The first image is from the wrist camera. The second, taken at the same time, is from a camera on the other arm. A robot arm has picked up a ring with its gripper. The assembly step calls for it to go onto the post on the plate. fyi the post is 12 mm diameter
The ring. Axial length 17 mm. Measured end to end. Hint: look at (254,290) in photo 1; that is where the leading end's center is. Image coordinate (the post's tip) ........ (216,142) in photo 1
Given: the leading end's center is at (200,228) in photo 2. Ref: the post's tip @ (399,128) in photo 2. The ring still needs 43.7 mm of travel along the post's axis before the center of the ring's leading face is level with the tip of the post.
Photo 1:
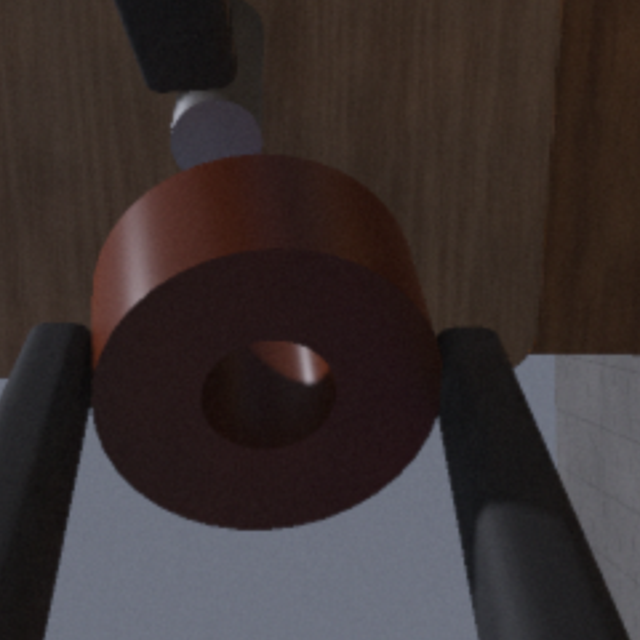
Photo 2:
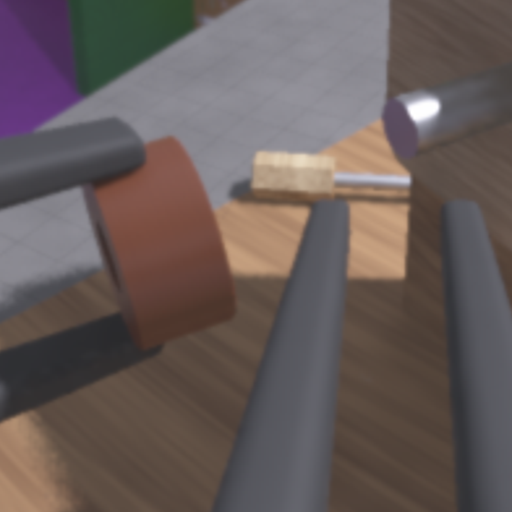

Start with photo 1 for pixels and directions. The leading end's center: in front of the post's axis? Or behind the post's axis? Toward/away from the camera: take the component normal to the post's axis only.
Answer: in front

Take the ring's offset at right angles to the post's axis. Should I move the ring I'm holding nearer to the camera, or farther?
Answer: I should move it farther.

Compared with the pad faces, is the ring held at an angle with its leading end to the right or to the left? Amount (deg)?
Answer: 5° left

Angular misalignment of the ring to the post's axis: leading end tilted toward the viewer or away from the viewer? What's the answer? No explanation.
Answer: toward

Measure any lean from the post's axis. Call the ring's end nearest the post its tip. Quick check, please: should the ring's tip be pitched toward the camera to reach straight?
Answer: No

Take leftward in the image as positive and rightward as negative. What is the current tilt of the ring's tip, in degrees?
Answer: 6°

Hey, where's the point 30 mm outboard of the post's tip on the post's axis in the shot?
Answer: (207,251)

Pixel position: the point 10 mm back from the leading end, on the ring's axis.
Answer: (262,351)

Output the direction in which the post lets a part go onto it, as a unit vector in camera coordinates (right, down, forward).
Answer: [0.02, -0.31, 0.95]

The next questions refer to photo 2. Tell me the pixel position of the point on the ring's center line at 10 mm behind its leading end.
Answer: (145,245)

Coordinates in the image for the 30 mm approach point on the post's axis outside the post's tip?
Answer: (261,172)

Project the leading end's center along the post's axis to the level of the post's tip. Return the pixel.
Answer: (407,159)

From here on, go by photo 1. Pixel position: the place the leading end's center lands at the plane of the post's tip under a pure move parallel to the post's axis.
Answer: (257,122)
